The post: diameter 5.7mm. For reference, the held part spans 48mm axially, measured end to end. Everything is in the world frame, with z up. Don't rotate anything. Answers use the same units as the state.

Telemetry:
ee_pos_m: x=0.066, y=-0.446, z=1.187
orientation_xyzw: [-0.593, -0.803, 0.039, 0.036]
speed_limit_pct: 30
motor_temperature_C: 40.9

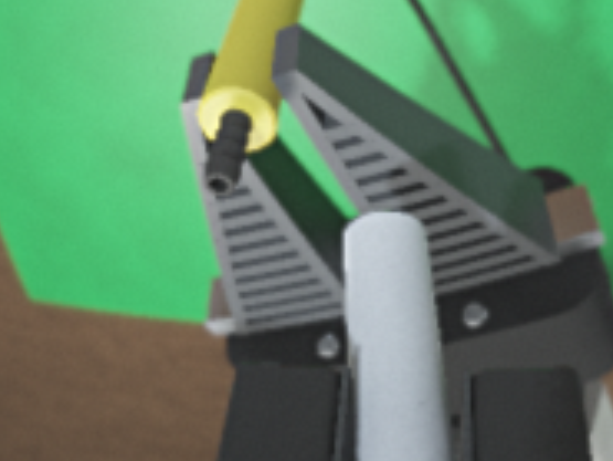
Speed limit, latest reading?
30%
